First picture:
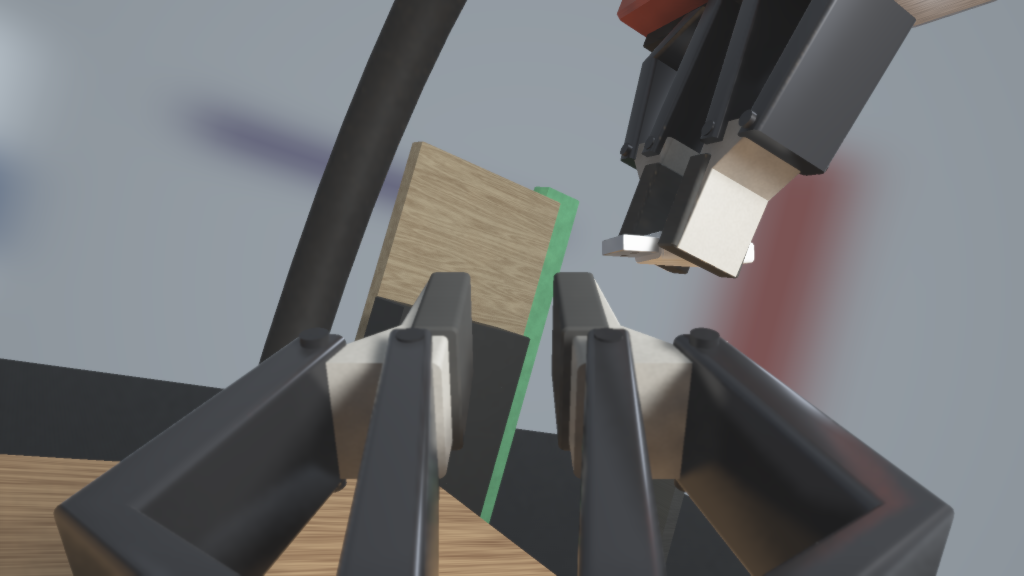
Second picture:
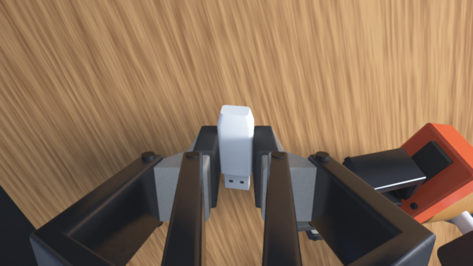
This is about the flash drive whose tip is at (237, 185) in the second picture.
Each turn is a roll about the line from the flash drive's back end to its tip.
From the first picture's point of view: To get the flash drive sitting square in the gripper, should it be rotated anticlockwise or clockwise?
clockwise
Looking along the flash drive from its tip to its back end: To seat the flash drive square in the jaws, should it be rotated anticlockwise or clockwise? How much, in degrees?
9 degrees clockwise
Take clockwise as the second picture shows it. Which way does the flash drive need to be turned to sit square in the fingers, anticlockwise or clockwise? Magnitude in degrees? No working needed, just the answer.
9 degrees anticlockwise
